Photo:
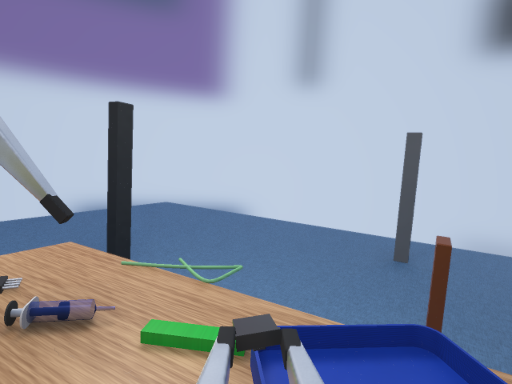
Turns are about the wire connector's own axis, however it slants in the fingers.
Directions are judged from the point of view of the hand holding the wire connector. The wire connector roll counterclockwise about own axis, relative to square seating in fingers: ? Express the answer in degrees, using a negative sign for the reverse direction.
6.8
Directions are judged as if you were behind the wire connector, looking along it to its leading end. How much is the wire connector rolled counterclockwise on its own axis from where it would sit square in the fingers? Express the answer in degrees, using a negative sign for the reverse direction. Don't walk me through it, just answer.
6.8
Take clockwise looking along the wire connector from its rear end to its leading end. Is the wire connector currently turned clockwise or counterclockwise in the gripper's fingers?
Counterclockwise
